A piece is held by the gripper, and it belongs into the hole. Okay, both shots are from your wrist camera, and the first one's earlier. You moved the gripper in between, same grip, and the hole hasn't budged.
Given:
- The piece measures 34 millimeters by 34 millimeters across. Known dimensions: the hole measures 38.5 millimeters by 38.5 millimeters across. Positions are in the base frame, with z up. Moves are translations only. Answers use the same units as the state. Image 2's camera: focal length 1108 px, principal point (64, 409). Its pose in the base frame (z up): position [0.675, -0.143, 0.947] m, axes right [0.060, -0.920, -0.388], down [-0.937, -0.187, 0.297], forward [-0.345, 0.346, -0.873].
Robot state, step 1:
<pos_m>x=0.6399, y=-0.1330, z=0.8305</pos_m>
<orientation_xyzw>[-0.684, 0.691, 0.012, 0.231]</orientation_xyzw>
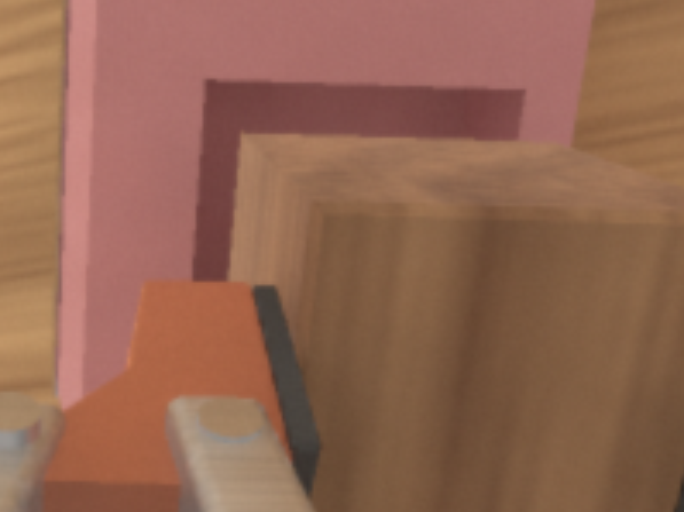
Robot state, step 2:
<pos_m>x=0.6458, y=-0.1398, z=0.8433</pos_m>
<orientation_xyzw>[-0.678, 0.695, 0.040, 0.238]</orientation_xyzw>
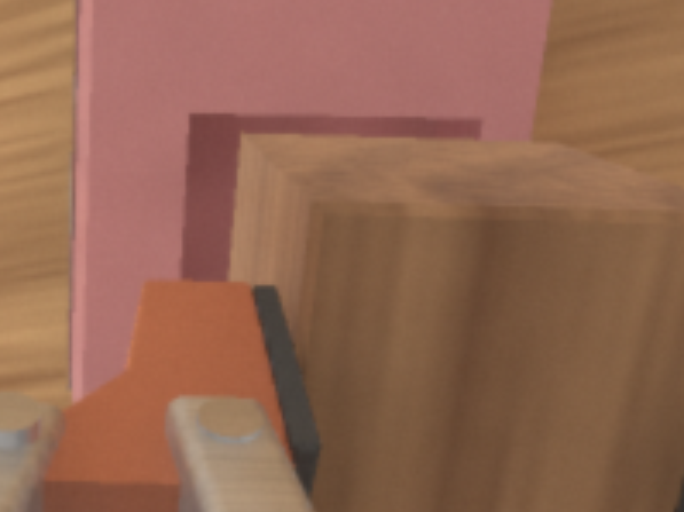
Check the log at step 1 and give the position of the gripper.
x=0.6399, y=-0.1330, z=0.8305
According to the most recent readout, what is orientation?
[-0.678, 0.695, 0.040, 0.238]
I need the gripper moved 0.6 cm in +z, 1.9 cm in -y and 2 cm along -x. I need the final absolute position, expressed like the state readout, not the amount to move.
x=0.6258, y=-0.1588, z=0.8493
